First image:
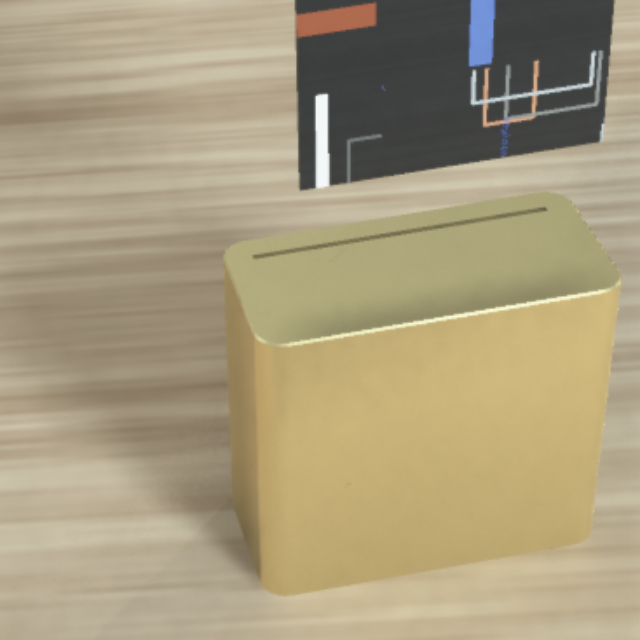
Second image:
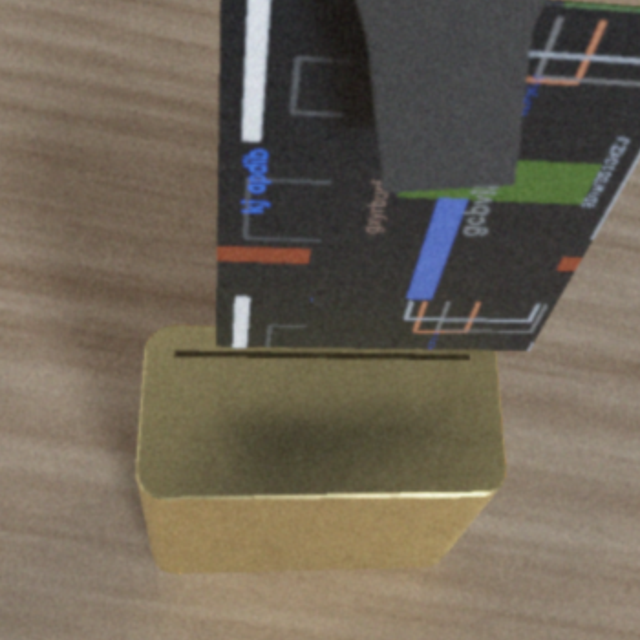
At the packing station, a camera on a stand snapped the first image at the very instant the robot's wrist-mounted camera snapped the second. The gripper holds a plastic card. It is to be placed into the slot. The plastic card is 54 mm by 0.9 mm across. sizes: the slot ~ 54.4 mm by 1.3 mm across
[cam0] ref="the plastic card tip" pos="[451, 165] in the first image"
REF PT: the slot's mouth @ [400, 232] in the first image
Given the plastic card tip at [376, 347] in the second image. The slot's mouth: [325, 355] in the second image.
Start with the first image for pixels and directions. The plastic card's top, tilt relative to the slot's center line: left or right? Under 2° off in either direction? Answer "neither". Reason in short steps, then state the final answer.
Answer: Tip at [451, 165]
20 mm back along its center line: [455, 60]
If it were straight, that would be at [456, 63]
The difference has a component of 1.8 px left
At about 6.11 px/mm, that's 1.8 / 6.11 = 0.3 mm
Its top leans asin(0.3 / 20) = 1° that way, so its tip points right
So: neither
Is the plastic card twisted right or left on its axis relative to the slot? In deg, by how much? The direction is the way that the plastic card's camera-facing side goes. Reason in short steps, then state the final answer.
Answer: Across its tip, its midline runs from [307, 188] to [593, 142]
Matched to the slot, that would run from [307, 188] to [593, 142]
So it's rolled about 0°
So: 0°
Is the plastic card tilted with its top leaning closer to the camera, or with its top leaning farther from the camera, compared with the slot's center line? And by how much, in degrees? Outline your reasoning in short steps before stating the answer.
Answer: Tip at [451, 165]
20 mm back along its center line: [455, 60]
If it were straight, that would be at [456, 63]
The difference has a component of 2.7 px farther from the camera
At about 3.02 px/mm, that's 2.7 / 3.02 = 0.9 mm
Its top leans asin(0.9 / 20) = 3° that way, so its tip points closer to the camera
So: Farther, 3°
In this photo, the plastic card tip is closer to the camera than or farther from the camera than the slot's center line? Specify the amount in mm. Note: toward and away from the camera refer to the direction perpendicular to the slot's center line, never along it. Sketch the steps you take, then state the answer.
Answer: The first image: tip at [451, 165], slot at [400, 232]
The second image: tip at [376, 347], slot at [325, 355]
Let g be the gap along the axis, d the offset away from the first image's camera, and s the offset to the right in the first image
s ≈ 8.4 mm
In the first image it looks 11.7 mm out along the axis: 0.82 g + 0.57 d - 0.01 s = 11.7
In the second image it looks 3.3 mm out along the axis: 0.39 g + 0.92 d - 0.09 s = 3.3
Solving: g = 16.0 mm, d = -2.4 mm
So: Closer, 2.4 mm
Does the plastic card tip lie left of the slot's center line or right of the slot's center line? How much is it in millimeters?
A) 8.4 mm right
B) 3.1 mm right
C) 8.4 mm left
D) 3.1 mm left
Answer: A
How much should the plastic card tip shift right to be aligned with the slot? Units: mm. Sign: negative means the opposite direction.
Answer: -8.4
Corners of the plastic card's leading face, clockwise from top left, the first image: [306, 187], [592, 141], [594, 143], [308, 190]
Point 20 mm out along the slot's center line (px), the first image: [403, 137]
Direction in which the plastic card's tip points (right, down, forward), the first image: [0.09, 0.80, 0.60]
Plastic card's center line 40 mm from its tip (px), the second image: [413, 224]
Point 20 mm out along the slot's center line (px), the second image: [336, 310]
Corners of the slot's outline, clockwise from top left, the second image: [180, 350], [464, 353], [464, 360], [179, 357]
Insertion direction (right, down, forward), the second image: [-0.19, 0.48, 0.86]
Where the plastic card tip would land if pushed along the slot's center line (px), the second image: [365, 380]
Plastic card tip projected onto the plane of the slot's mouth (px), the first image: [447, 241]
